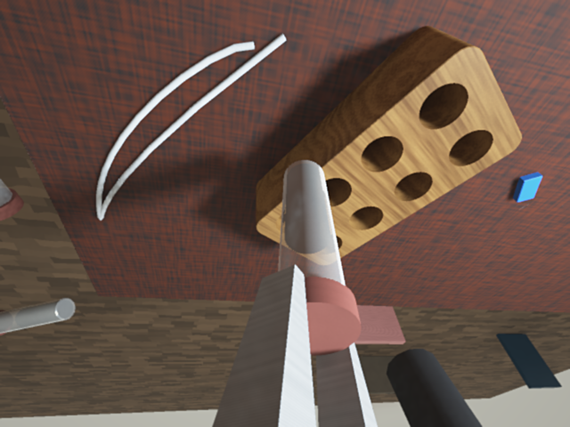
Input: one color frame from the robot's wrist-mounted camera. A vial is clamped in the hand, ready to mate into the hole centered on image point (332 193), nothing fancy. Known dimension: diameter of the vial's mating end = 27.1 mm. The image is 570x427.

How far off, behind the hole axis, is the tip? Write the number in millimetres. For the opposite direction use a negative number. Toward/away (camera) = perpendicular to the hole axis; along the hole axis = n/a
-22.4
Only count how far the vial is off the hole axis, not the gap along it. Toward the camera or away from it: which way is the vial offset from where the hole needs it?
Toward
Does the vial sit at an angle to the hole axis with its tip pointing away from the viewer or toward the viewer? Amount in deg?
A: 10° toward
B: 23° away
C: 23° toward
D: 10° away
D
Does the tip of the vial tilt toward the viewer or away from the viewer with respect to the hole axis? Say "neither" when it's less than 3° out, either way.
away
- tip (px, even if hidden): (303, 177)
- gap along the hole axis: 2.3 mm
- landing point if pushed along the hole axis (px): (303, 175)
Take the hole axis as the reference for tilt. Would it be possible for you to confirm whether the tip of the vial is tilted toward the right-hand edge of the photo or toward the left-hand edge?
It is tilted toward the right-hand edge.
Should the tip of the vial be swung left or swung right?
It should be swung left.
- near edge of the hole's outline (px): (329, 178)
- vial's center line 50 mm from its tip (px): (306, 222)
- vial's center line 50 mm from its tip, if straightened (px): (315, 232)
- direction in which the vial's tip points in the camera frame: [0.03, -0.58, 0.81]
